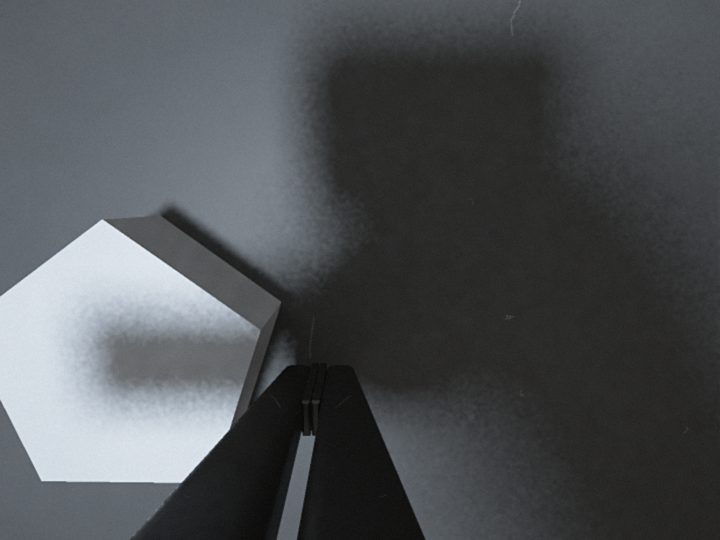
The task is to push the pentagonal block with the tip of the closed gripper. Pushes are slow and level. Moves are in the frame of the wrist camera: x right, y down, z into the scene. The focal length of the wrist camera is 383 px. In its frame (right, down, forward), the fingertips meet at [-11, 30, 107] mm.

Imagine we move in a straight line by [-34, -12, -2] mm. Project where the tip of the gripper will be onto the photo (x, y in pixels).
[194, 335]

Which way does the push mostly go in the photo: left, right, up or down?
left

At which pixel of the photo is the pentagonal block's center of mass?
[145, 352]

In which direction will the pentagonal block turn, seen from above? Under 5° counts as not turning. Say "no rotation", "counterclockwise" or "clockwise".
counterclockwise
